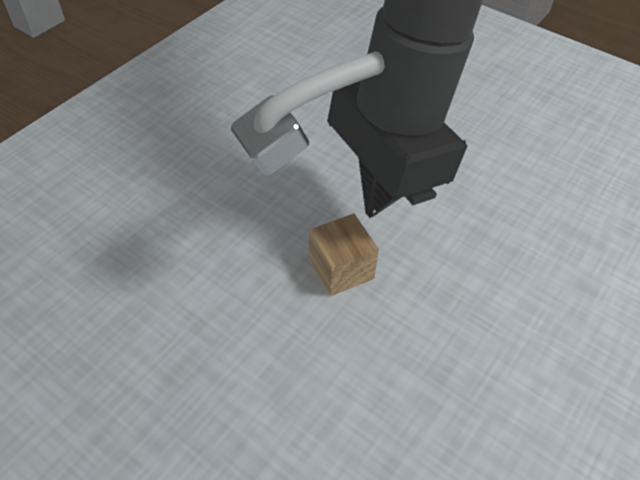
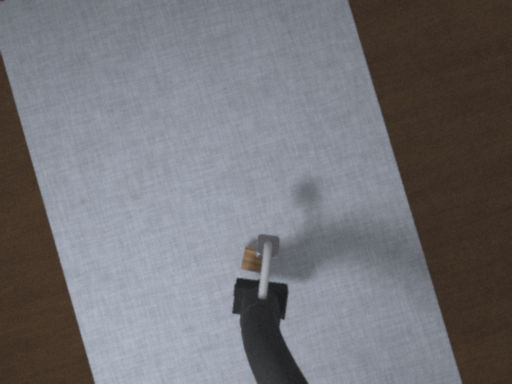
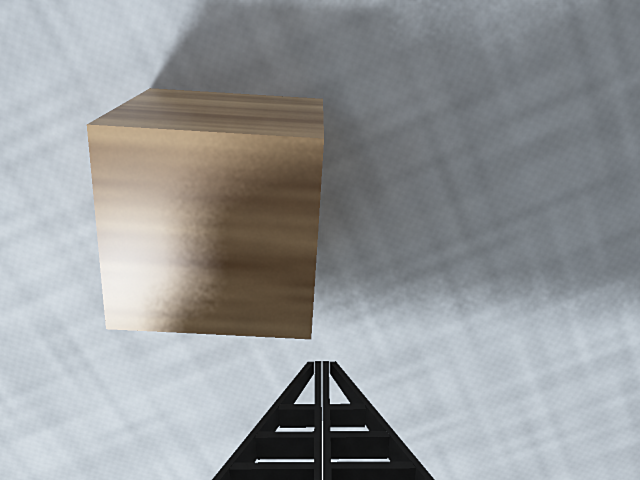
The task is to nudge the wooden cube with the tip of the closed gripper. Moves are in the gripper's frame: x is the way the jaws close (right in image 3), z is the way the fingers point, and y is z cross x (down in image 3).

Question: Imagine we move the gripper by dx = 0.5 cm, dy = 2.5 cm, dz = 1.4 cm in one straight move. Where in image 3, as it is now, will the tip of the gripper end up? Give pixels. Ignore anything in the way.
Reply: [340, 397]

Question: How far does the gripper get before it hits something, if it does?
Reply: All the way

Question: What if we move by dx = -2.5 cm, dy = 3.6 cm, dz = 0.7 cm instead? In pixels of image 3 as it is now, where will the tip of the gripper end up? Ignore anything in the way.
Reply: [233, 444]

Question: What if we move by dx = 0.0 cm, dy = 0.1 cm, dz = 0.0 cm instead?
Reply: [321, 369]

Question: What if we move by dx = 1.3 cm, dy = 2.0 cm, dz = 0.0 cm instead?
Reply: [375, 425]
